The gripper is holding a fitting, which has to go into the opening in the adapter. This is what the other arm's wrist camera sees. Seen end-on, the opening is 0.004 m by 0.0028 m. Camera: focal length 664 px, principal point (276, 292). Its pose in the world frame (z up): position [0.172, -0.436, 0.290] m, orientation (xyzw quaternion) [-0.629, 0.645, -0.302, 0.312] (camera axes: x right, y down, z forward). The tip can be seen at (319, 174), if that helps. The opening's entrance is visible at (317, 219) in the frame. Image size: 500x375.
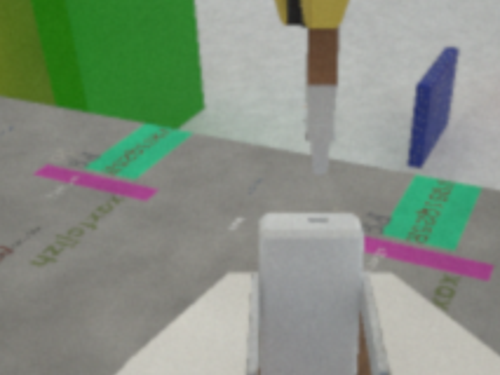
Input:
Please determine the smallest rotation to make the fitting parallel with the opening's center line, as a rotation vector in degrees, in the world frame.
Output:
[0, 0, 0]
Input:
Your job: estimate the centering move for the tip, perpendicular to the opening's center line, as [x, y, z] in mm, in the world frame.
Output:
[-3.5, 0.3, 0.9]
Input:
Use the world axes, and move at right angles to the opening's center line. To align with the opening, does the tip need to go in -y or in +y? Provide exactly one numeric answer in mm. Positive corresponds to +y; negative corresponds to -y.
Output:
0
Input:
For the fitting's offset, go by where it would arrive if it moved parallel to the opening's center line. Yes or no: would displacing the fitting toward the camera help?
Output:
Yes
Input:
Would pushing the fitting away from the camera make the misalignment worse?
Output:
Yes
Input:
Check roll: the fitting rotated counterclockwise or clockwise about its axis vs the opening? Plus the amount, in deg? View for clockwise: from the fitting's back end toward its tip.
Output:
Unclear from this view: probably between 12 degrees clockwise and 50 degrees counterclockwise. I'd look again from closer, or from another side.
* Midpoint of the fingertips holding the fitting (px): (309, 26)
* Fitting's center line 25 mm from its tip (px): (322, 41)
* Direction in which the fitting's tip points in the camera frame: [0.00, 0.91, 0.41]
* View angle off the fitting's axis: 76 degrees
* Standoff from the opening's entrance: 8 mm
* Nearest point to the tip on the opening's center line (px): (319, 178)
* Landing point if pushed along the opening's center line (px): (318, 214)
